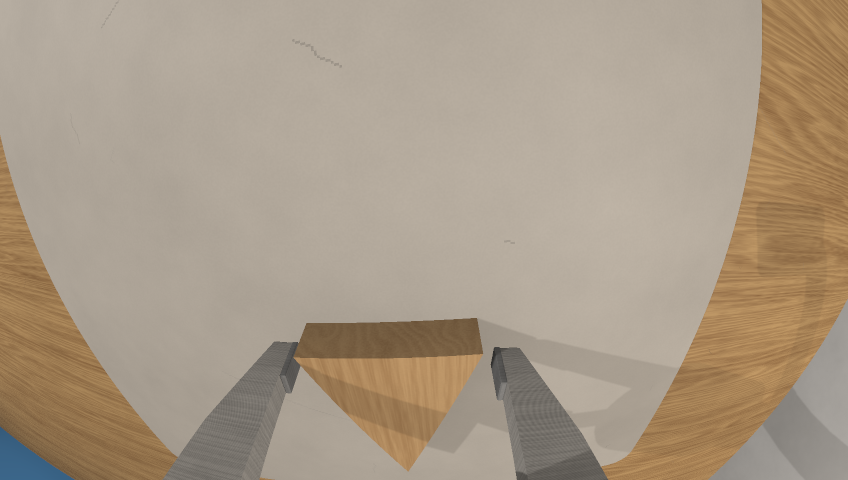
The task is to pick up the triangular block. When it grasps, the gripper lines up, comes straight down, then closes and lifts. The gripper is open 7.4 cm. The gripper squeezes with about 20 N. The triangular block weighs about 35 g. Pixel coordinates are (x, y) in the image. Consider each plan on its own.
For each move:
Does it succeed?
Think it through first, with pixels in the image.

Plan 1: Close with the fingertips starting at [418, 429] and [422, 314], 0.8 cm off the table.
Way in: a finger hits the triangular block at [422, 450].
Answer: No.

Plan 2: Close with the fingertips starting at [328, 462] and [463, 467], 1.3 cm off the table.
Way in: clear.
Between the pads: nothing. They close 0.3 cm to the side of it.
Answer: No.

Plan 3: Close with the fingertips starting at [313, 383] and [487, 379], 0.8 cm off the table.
Way in: clear.
The fingers overlap it by 1.2 cm from their tips.
Width at the pads: 4.8 cm
Once gripped, the pads press on it about 20° from head-on.
Weight: about 35 g
Center of mass: [395, 389], 0.1 cm horizontally from the middle of where it's gripped
The pads can hold that.
Answer: Yes.

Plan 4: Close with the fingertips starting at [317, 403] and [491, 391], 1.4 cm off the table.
Way in: clear.
The fingers overlap it by 0.5 cm from their tips.
Width at the pads: 4.6 cm
Once gripped, the pads press on it about 20° from head-on.
Weight: about 35 g
Center of mass: [395, 389], 0.2 cm horizontally from the middle of where it's gripped
The pads can hold that.
Answer: Yes.

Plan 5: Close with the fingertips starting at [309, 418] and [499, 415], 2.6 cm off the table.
Way in: clear.
Between the pads: nothing. They close 0.7 cm short of it.
Answer: No.

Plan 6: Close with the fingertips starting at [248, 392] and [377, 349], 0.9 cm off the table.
Way in: a finger hits the triangular block at [385, 375].
Answer: No.
